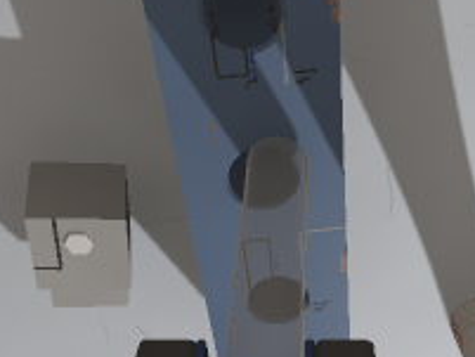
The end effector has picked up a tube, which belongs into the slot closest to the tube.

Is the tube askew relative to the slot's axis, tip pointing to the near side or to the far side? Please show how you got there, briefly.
Tip at (277, 160)
50 mm back along its center line: (265, 337)
If it were straight, that would be at (309, 347)
The difference has a component of 13.9 px to the near side
At about 4.37 px/mm, that's 13.9 / 4.37 = 3.2 mm
Its rear end leans asin(3.2 / 50) = 4° that way, so its tip points to the far side
Answer: Far side

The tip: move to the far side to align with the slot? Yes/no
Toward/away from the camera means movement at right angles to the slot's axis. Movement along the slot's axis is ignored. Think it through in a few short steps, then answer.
Tip at (277, 160), slot at (262, 178)
Gap along the axis ≈ 0.9 mm
Pushed straight in, it lands at (277, 158)
Its miss has a component of 18.3 px to the near side
Scale that way ≈ 4.32 px/mm
Offset = 18.3 / 4.32 = 4.2 mm
Answer: Yes

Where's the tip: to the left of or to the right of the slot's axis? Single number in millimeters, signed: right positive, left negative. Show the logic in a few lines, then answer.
Tip at (277, 160), slot at (262, 178)
Gap along the axis ≈ 0.9 mm
Pushed straight in, it lands at (277, 158)
Its miss has a component of 17.5 px right
Scale that way ≈ 5.09 px/mm
Offset = 17.5 / 5.09 = 3.4 mm
Answer: 3.4

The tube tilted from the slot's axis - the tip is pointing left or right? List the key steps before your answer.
Tip at (277, 160)
50 mm back along its center line: (265, 337)
If it were straight, that would be at (309, 347)
The difference has a component of 41.5 px left
At about 6.31 px/mm, that's 41.5 / 6.31 = 6.6 mm
Its rear end leans asin(6.6 / 50) = 8° that way, so its tip points right
Answer: Right
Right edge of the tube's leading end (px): (304, 159)
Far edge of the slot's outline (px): (267, 206)
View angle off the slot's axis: 36°
